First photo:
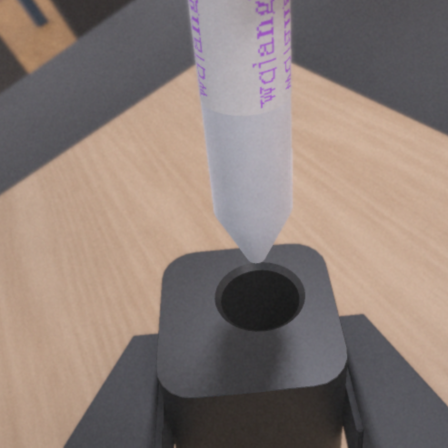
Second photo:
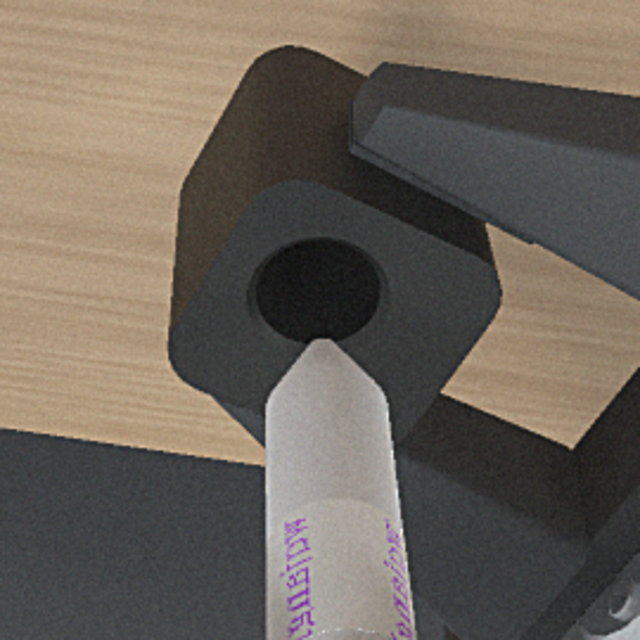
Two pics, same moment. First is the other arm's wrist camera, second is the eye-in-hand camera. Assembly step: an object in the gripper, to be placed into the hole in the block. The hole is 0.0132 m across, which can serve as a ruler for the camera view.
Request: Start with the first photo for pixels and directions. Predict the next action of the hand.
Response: It's lined up and straight, so push it straight in.
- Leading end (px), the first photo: (256, 256)
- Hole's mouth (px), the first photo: (259, 294)
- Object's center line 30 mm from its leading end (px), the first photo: (245, 85)
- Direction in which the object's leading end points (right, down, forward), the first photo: [0.06, 0.80, 0.60]
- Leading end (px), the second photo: (322, 350)
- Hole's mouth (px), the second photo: (318, 298)
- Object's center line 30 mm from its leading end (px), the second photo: (336, 558)
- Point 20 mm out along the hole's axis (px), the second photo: (326, 416)
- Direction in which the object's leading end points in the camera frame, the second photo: [-0.04, -0.56, 0.83]
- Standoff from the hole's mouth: 9.0 mm
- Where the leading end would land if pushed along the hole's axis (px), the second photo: (319, 300)
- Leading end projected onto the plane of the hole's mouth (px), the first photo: (259, 295)
